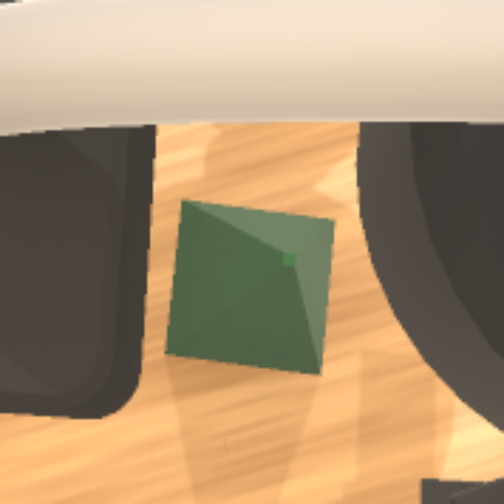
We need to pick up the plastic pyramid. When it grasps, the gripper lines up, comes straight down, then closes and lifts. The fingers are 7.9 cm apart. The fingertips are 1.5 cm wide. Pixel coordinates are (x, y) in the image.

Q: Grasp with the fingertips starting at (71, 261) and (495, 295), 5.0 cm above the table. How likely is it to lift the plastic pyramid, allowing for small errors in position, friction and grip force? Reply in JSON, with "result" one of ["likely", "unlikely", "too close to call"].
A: {"result": "likely"}
